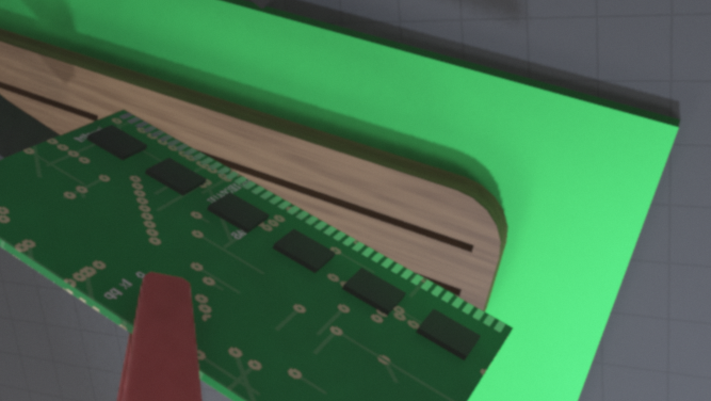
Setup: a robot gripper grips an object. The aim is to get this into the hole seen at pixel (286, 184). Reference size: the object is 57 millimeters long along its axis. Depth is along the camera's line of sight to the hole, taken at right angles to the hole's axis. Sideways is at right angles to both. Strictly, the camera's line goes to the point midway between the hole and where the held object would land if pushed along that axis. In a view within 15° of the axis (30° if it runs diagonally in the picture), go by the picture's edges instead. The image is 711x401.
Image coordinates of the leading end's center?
(301, 212)

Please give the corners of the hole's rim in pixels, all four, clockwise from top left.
(131, 126), (466, 242), (463, 250), (130, 133)

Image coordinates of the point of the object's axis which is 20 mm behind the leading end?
(252, 248)

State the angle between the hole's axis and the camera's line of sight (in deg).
34 deg

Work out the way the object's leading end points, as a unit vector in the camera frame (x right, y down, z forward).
[0.53, -0.26, 0.81]

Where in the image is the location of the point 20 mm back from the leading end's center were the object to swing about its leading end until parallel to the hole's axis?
(257, 259)

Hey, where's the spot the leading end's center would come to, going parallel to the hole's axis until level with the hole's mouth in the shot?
(358, 149)

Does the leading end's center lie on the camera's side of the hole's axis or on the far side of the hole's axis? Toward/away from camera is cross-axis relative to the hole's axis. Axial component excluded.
camera's side

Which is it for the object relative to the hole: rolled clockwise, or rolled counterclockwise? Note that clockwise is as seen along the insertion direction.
clockwise

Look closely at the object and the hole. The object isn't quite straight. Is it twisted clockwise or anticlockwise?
clockwise

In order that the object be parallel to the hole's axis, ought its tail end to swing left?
no

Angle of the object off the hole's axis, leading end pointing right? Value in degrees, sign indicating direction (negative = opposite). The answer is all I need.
6

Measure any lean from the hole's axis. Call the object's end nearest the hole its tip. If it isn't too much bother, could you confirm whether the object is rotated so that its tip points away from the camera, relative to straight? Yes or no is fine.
Yes

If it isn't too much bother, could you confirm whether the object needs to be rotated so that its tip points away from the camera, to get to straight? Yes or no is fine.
No
